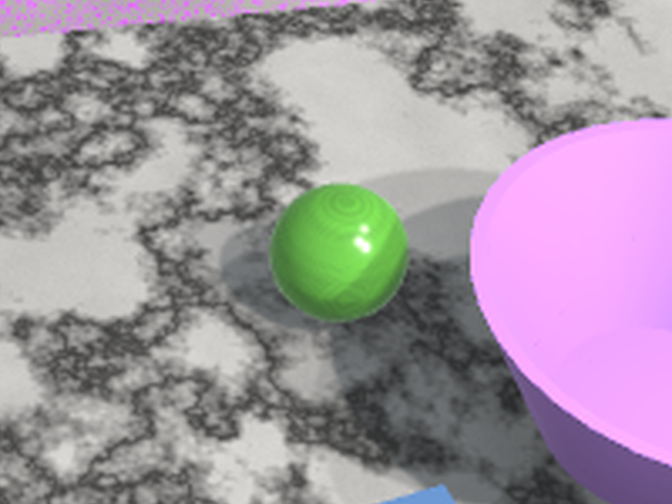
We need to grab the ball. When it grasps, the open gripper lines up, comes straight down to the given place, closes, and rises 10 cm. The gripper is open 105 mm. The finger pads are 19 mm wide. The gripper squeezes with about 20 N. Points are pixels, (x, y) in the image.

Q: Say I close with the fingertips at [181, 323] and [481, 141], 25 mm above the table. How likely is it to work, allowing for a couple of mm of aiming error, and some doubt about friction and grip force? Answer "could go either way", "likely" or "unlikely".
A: could go either way
